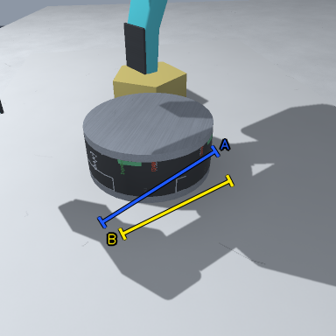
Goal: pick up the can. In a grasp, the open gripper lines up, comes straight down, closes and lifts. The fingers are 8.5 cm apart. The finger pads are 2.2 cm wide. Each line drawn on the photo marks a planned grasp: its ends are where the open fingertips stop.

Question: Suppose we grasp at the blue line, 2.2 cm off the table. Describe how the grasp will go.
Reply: A finger hits the can on the way in.
